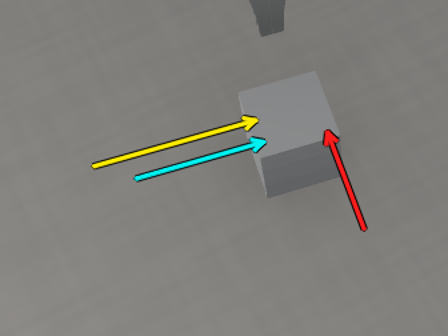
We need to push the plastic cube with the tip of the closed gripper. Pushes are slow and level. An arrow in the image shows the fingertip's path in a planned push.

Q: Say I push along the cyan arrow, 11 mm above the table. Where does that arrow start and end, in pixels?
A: From (136, 178) to (263, 142)

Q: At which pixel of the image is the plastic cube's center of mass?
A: (291, 135)

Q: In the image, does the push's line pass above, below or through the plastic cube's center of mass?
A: Through it

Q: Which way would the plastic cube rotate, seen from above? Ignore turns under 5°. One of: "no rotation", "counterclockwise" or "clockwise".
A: no rotation
